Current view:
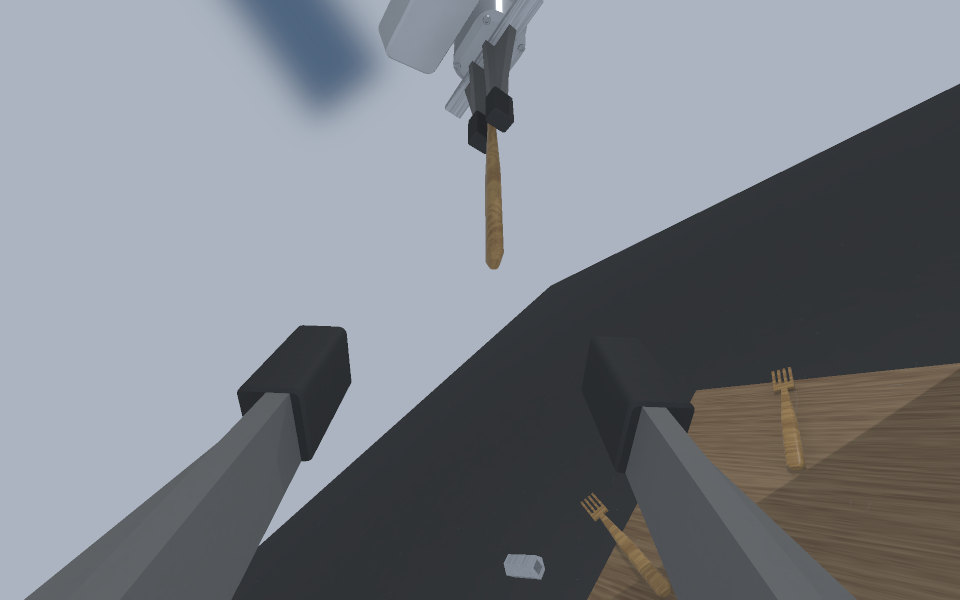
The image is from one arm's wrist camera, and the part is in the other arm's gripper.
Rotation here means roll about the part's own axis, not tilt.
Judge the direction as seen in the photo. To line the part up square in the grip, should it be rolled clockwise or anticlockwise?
Clockwise
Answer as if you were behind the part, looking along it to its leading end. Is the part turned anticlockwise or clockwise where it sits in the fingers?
Clockwise
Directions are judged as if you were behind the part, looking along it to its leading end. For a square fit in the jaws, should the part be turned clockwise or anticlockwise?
Anticlockwise
